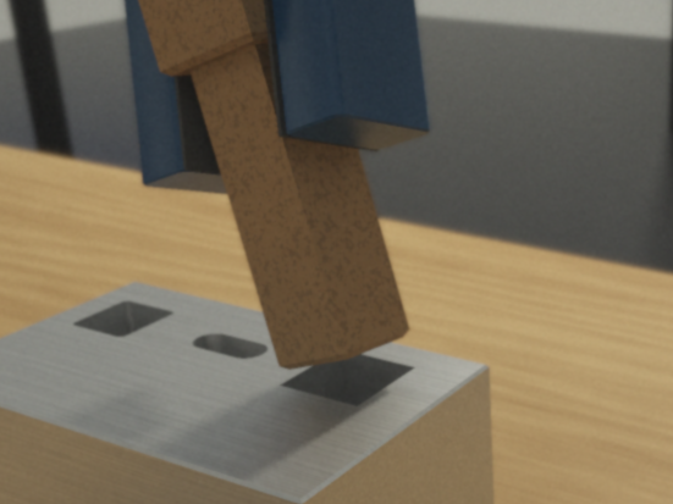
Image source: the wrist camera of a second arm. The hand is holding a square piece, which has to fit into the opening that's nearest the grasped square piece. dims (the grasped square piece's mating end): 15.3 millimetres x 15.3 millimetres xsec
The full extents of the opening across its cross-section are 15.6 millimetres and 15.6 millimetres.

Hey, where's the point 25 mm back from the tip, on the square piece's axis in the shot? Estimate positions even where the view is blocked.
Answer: [302, 203]
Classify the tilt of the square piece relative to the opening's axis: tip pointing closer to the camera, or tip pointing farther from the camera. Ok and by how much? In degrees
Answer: 19° closer
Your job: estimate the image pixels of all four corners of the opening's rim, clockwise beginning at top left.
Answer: [279, 385], [340, 349], [415, 367], [357, 406]
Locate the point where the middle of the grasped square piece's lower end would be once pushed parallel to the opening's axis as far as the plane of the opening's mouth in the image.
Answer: [348, 376]
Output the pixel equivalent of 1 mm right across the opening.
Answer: 6.2
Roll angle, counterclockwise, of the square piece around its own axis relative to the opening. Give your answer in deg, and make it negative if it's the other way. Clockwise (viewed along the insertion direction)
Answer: -3
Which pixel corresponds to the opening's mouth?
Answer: [348, 376]
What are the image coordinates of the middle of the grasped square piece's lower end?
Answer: [346, 353]
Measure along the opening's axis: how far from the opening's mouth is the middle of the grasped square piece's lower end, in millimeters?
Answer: 4.2 mm
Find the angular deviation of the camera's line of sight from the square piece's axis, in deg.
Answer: 85
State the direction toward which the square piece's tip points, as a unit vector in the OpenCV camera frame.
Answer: [0.26, 0.96, 0.13]
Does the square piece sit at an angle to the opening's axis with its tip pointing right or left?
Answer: right
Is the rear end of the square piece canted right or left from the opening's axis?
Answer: left
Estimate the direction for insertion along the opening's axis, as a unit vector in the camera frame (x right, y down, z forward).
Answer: [0.00, 0.91, 0.41]
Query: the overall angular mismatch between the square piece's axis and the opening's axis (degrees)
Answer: 22
